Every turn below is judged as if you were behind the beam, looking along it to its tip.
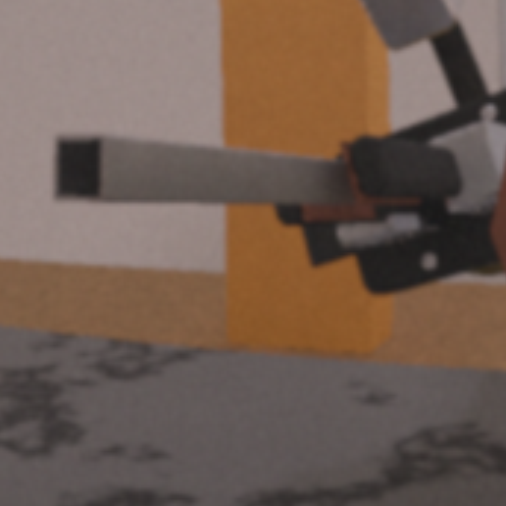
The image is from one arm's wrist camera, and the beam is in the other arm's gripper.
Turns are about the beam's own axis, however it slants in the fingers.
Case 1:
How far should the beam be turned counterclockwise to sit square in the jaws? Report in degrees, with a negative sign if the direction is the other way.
-18.6
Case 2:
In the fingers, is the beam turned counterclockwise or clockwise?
counterclockwise
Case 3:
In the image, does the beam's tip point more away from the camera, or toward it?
toward
